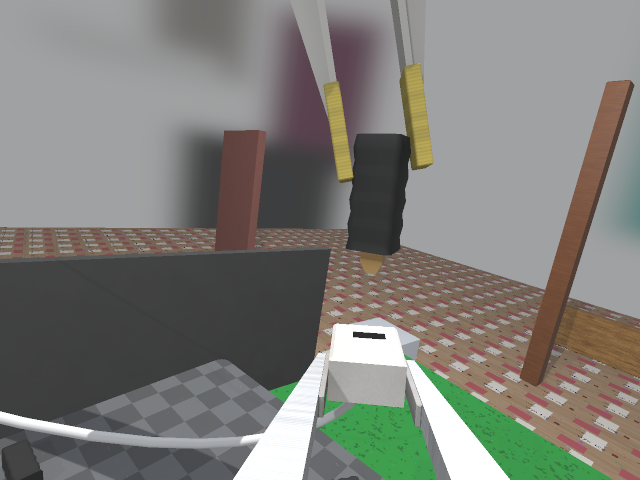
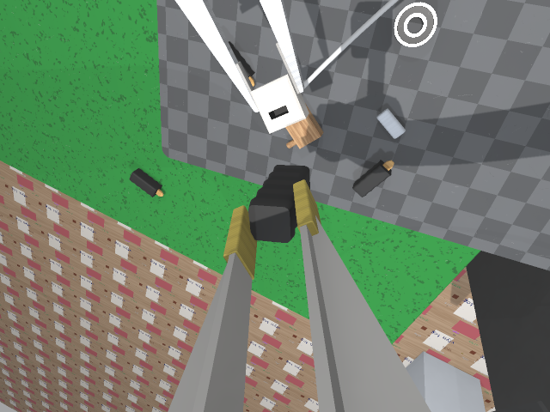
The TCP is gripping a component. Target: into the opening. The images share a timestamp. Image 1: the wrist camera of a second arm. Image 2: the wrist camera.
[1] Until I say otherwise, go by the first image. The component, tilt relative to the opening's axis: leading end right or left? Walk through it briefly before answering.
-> Leading end at (370,273)
50 mm back along its center line: (381,162)
If it were straight, that would be at (377,162)
The difference has a component of 4.6 px right
At about 2.36 px/mm, that's 4.6 / 2.36 = 1.9 mm
Its back end leans asin(1.9 / 50) = 2° that way, so its leading end points left
Answer: left
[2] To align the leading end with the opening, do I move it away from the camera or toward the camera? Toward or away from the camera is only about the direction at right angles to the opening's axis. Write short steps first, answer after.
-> The first image: leading end at (370,273), opening at (369,335)
The second image: leading end at (296,174), opening at (278,112)
Let g be the gap along the axis, d the offset away from the first image's camera, and s the offset to the right in the first image
s ≈ -0.7 mm
In the first image it looks 27.9 mm out along the axis: 0.9 g + 0.44 d = 27.9
In the second image it looks 33.0 mm across the axis (right is positive): 0.9 d - 0.43 s = 33.0
Solving: g = 13.2 mm, d = 36.3 mm
Answer: toward
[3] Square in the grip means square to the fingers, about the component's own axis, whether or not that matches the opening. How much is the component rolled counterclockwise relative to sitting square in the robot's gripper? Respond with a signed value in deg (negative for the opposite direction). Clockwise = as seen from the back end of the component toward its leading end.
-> -23
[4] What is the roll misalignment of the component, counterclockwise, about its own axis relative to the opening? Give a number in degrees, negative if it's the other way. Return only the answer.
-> -22
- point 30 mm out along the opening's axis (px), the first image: (373,256)
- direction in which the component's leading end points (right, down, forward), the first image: [-0.05, 0.98, 0.21]
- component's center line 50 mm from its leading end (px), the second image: (275,213)
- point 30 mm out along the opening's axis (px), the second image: (266,124)
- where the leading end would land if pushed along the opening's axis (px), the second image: (299,166)
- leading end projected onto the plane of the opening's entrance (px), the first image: (369,301)
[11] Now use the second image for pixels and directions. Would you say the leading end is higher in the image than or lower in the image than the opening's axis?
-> lower
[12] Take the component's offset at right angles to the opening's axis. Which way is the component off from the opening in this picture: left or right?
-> right
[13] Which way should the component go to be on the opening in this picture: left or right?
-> left
